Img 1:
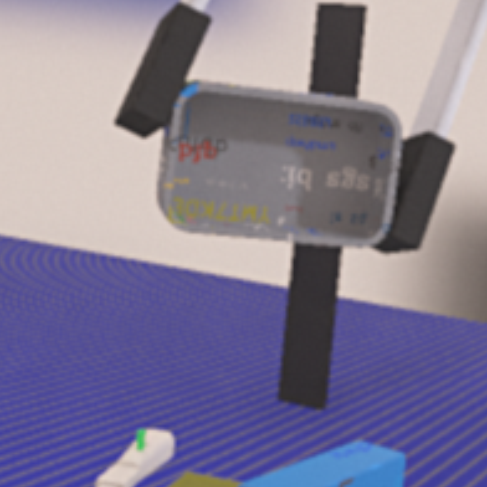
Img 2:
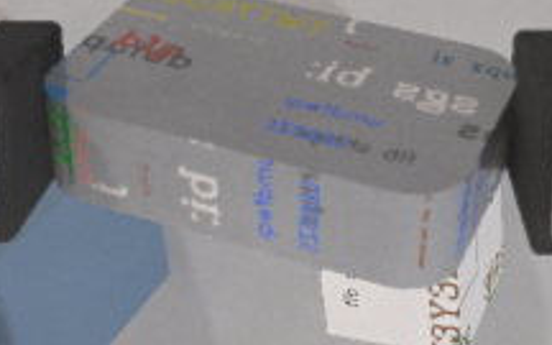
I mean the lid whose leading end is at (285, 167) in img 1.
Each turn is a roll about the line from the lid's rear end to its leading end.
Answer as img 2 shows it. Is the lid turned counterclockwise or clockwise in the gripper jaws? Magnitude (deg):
clockwise, 19.6°
